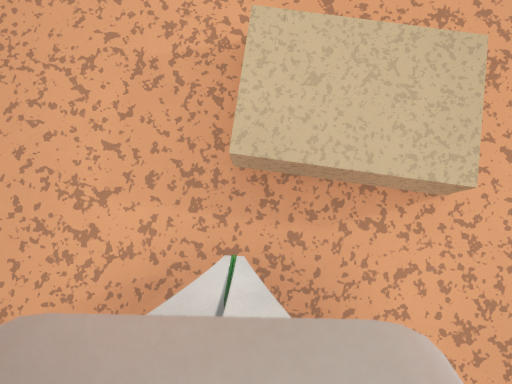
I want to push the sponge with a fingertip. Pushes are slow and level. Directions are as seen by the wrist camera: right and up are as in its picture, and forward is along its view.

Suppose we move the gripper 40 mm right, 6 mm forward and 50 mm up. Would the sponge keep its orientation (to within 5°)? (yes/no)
yes
